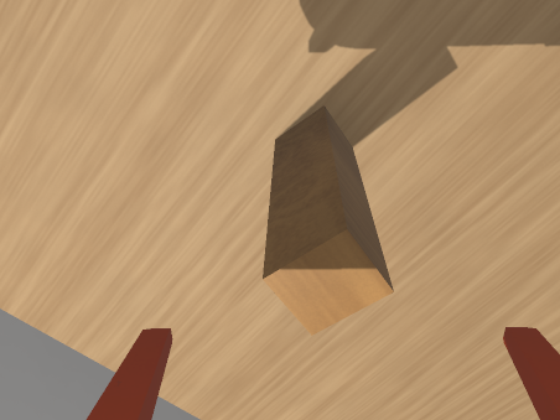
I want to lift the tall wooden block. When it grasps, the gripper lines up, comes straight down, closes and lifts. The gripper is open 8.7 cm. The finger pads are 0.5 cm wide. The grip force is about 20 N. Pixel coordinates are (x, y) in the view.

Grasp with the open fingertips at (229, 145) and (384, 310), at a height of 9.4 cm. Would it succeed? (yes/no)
yes
